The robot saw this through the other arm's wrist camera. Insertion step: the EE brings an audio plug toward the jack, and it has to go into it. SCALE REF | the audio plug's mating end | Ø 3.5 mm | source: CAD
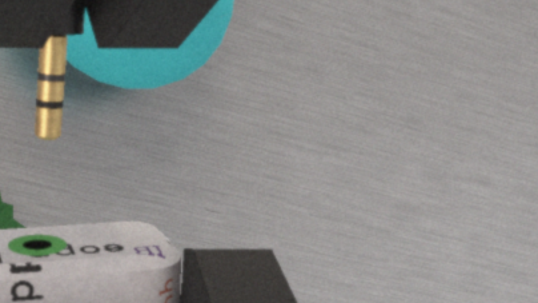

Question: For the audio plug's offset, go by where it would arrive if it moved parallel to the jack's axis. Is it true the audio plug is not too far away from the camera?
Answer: Yes
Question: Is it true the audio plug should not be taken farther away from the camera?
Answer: No
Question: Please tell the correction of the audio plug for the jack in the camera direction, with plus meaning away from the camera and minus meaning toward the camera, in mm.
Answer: +2.1 mm
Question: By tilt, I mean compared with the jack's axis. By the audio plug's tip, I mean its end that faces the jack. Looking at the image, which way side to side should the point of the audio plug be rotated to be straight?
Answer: Right
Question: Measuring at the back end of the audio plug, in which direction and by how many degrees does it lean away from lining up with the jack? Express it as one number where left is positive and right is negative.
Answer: -5°
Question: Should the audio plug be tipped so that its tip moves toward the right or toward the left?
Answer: Its tip should move toward the right.
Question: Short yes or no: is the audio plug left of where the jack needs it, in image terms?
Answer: No
